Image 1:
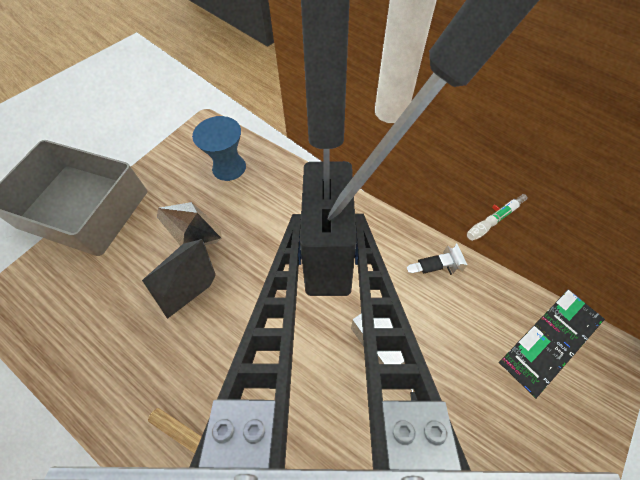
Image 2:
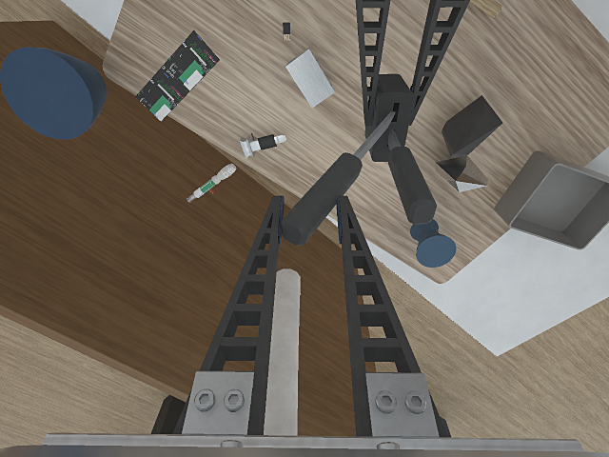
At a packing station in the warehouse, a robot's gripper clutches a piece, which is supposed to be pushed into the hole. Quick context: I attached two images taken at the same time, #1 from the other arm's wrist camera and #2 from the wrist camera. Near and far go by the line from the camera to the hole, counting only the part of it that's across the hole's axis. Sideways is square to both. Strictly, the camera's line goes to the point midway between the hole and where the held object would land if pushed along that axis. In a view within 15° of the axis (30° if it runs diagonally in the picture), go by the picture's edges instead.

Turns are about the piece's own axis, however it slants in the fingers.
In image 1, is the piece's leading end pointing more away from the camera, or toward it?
Away
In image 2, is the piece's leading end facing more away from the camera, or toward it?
Away
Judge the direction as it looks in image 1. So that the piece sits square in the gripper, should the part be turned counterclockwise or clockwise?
Counterclockwise
